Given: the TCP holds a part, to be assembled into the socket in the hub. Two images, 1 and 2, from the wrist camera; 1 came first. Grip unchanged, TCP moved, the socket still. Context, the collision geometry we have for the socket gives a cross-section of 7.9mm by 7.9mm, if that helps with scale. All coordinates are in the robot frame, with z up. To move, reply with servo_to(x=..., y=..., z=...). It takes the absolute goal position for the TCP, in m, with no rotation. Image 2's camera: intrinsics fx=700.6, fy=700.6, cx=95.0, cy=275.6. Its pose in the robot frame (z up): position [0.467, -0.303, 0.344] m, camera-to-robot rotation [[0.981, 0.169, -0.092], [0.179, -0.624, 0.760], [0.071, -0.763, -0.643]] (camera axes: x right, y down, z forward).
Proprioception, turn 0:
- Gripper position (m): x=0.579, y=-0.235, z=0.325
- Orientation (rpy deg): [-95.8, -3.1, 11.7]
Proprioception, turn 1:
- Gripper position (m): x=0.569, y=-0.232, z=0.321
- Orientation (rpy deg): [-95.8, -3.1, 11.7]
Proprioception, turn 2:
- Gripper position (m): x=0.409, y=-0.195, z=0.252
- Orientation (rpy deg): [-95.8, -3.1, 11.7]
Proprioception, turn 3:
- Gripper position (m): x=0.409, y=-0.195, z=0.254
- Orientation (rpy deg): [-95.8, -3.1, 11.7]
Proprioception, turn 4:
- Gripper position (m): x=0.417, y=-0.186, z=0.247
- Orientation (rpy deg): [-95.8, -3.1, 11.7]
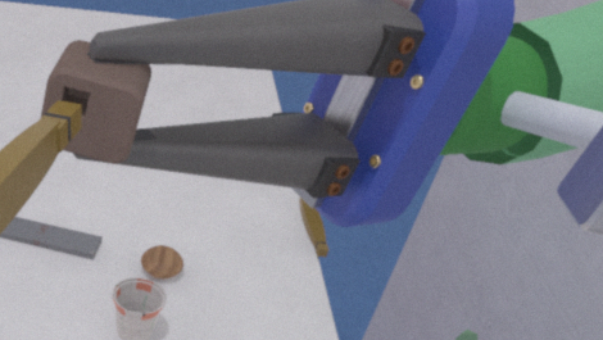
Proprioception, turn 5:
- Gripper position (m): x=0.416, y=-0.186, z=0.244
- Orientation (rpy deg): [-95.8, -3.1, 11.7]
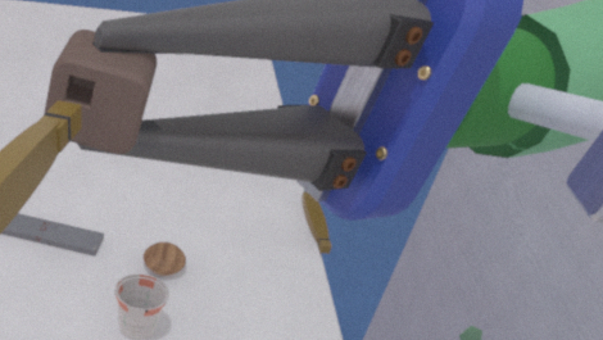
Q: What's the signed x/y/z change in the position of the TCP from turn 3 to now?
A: x=0.007, y=0.009, z=-0.010
